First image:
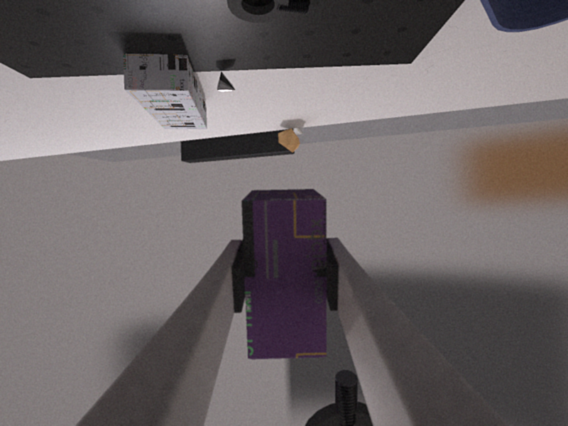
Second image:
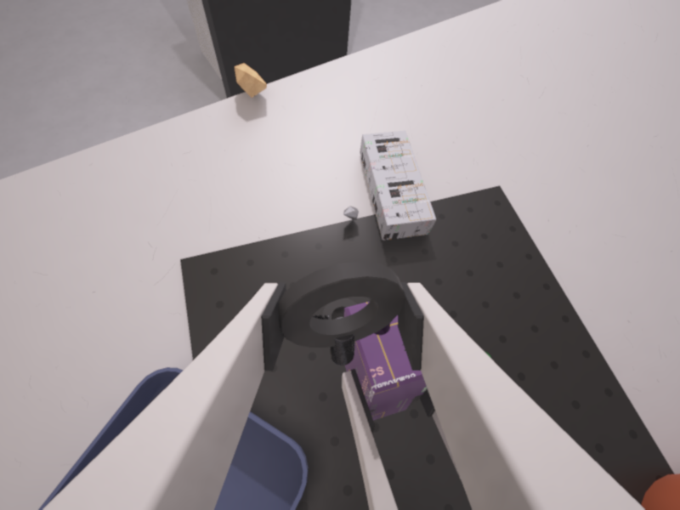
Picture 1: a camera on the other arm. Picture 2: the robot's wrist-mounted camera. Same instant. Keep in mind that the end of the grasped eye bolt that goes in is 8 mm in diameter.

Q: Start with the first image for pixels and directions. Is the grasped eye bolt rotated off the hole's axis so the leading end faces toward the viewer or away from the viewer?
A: toward

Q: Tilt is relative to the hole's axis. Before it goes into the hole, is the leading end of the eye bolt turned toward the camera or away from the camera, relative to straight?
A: toward

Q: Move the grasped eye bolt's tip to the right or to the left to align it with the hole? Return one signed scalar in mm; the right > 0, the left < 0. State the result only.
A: -20.4

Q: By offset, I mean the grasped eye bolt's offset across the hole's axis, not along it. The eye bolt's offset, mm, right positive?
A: 20.4 mm

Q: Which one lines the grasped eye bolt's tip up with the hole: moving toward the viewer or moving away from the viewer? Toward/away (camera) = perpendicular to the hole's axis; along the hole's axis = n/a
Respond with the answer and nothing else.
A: away
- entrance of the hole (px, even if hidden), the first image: [290, 322]
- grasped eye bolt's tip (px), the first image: [346, 377]
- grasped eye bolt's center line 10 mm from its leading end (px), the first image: [346, 401]
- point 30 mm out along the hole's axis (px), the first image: [291, 393]
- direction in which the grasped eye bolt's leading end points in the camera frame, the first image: [-0.04, -0.98, -0.21]
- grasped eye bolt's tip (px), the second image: [342, 354]
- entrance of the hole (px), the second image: [379, 324]
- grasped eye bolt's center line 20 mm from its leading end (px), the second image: [342, 324]
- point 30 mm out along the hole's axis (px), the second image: [390, 284]
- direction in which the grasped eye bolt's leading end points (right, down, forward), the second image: [0.00, 0.64, 0.77]
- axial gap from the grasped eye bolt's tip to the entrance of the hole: 14.4 mm
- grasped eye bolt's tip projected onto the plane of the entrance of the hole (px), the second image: [341, 369]
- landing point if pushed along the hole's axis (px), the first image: [346, 339]
